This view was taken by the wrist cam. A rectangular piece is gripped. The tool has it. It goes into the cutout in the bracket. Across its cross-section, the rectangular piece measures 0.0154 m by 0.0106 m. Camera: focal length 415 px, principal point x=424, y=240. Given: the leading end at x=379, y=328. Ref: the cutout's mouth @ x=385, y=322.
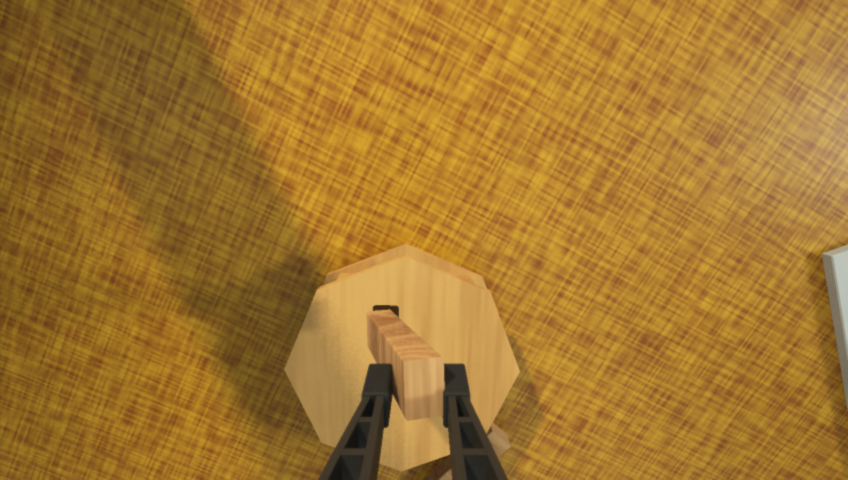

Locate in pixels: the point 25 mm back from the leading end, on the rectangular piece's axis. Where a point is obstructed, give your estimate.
x=390, y=342

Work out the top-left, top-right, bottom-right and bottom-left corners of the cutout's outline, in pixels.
x=372, y=304, x=399, y=305, x=398, y=339, x=372, y=338

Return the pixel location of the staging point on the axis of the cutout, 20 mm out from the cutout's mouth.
x=382, y=341

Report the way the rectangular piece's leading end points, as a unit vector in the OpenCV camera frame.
[-0.26, 0.00, 0.97]

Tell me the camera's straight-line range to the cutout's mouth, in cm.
20.4 cm

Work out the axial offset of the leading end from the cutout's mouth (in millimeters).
20.9

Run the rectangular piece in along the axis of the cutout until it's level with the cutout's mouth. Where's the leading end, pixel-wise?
x=382, y=309

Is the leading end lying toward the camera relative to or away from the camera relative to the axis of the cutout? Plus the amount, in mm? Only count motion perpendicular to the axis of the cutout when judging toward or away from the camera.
6.1 mm toward

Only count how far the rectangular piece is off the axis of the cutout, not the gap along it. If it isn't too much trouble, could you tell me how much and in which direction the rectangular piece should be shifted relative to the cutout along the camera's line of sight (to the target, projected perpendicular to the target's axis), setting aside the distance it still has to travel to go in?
6.1 mm away from the camera

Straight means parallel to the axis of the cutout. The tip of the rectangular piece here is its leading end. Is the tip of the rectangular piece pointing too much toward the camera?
No

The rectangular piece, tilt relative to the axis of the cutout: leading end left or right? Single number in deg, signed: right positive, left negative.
-11.4

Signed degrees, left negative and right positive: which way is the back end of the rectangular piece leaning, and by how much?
+11.4°

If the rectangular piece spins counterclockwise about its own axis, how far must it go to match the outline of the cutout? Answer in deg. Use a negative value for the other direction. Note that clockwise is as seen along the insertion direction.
-1.5
